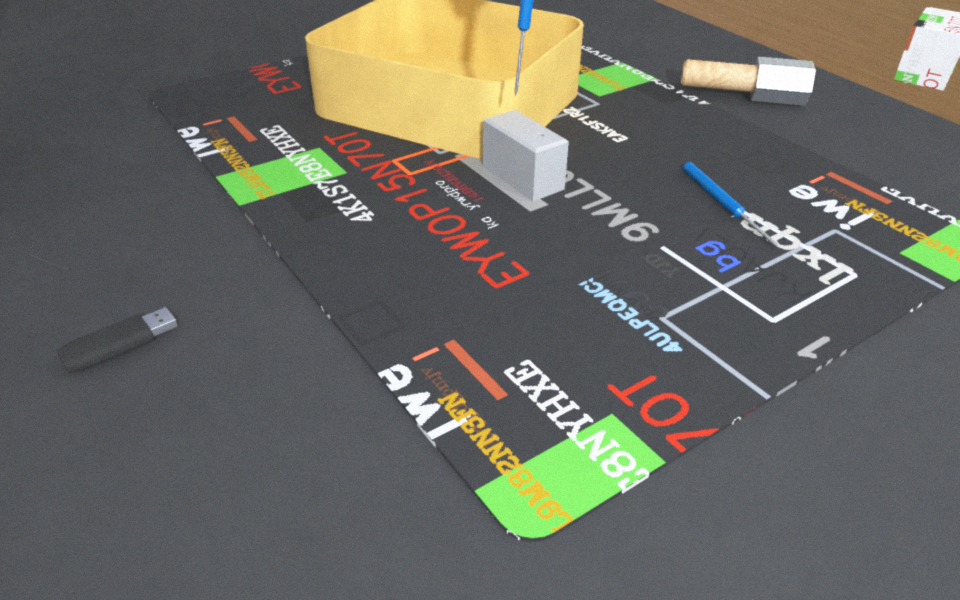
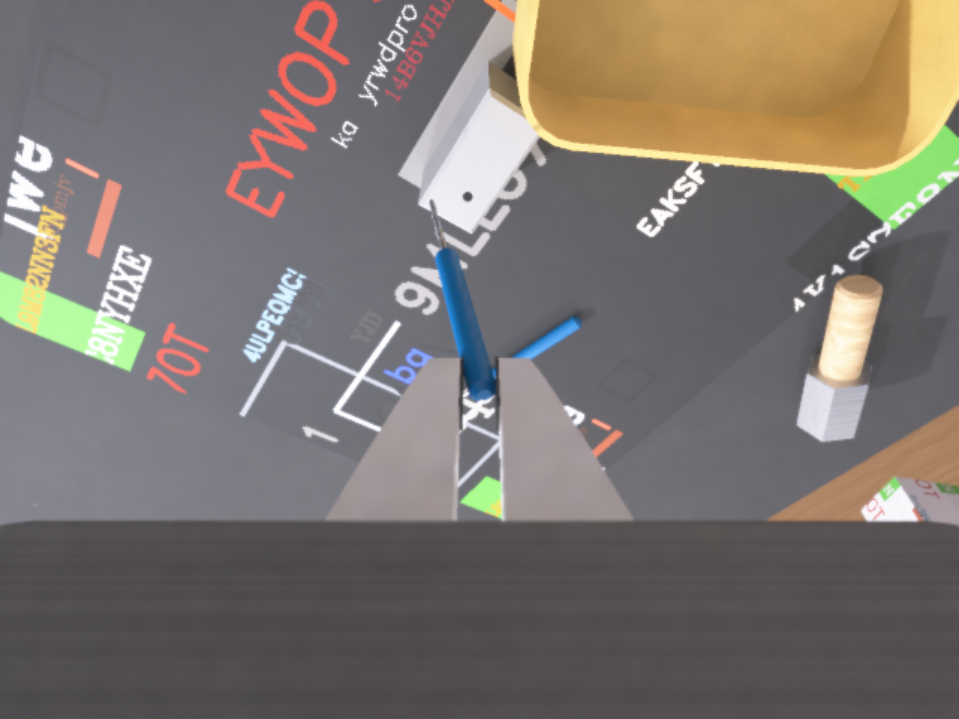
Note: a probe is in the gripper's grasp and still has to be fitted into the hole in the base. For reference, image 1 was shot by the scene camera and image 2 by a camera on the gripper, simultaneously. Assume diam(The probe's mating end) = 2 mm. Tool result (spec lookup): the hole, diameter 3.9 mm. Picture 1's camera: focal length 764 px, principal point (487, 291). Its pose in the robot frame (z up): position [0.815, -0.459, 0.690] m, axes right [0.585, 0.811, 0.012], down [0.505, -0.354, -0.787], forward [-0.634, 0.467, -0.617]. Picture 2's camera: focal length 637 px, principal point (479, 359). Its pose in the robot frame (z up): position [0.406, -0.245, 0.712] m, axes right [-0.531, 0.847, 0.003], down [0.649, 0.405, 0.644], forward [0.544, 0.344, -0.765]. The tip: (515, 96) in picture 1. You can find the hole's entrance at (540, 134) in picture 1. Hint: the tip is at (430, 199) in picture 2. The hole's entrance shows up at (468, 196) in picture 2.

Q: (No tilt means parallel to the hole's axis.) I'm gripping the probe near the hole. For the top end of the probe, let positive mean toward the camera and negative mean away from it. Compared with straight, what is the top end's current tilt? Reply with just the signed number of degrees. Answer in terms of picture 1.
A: -9

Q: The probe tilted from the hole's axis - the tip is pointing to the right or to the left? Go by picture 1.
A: left

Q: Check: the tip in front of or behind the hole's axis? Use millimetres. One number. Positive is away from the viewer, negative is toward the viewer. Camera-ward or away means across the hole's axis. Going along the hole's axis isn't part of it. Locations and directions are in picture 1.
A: -7.7

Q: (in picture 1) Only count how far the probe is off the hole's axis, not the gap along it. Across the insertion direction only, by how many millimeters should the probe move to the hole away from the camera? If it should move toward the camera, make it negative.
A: +7.7 mm

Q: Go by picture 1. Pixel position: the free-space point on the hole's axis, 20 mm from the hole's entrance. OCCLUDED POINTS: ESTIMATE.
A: (542, 103)

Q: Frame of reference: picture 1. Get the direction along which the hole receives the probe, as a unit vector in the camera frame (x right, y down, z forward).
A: [-0.01, 0.79, 0.62]

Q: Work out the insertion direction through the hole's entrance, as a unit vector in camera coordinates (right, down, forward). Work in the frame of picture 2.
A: [0.00, -0.64, 0.77]

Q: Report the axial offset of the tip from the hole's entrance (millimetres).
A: 27.0

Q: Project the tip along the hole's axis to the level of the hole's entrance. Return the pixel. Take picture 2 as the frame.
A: (434, 166)

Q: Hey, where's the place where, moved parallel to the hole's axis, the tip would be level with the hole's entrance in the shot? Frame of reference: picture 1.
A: (513, 139)

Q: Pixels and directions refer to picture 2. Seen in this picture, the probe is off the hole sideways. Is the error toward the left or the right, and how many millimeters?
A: Toward the left, 13.3 mm

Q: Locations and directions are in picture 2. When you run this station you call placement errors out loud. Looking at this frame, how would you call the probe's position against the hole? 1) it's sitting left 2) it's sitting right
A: 1

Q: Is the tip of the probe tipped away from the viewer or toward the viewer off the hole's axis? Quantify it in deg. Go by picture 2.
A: 0°

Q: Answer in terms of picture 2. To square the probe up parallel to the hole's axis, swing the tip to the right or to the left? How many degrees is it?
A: 10° right

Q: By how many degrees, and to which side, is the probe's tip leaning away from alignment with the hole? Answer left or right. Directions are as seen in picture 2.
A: 10 degrees, left
